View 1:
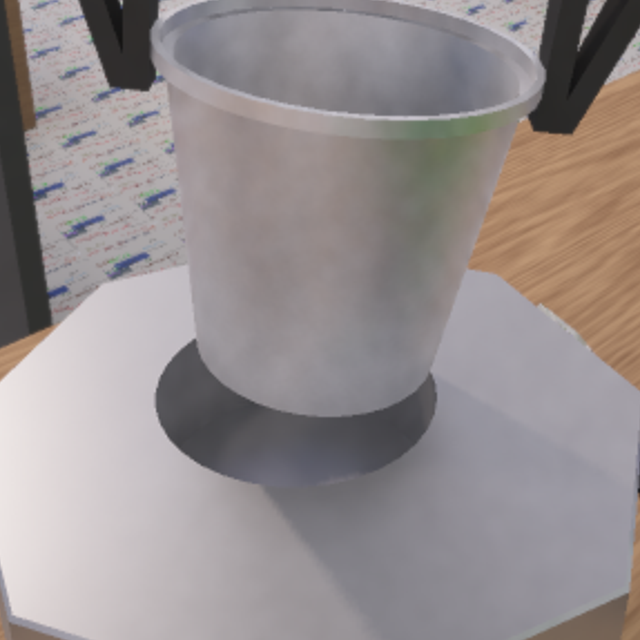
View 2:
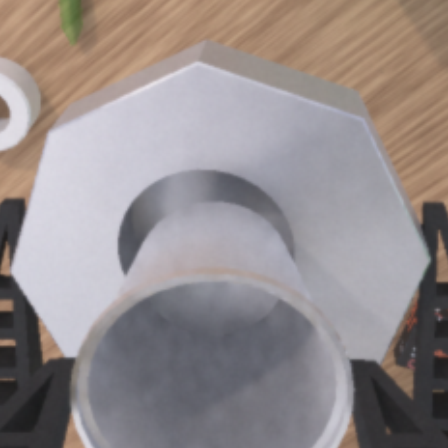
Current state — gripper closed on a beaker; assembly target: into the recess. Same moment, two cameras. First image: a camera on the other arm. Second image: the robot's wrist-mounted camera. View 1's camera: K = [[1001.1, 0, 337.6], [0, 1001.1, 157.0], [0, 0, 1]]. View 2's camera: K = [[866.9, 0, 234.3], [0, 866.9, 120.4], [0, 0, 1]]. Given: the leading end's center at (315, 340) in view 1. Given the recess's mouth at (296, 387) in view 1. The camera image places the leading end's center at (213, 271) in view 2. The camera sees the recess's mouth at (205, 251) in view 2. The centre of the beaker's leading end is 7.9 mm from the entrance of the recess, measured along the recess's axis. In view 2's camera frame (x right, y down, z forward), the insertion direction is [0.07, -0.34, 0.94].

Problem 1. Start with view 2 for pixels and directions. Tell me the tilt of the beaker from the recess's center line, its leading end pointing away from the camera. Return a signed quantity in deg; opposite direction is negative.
1

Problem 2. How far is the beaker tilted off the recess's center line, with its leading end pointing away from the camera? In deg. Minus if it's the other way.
1

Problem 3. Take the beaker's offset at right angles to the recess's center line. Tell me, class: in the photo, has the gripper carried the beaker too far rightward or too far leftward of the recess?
It has carried it too far rightward.

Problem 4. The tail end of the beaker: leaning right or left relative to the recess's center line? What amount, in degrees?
Right, 5 deg

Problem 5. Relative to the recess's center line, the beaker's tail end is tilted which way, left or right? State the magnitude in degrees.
Right, 5 deg
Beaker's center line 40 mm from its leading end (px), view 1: (348, 53)
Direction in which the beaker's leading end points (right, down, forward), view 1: [-0.10, 0.91, 0.41]
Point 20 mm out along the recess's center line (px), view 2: (194, 301)
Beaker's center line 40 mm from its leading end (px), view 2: (212, 394)
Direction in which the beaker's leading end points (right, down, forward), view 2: [-0.02, -0.33, 0.94]
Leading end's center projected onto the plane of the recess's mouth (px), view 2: (217, 252)
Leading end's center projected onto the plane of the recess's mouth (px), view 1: (315, 388)
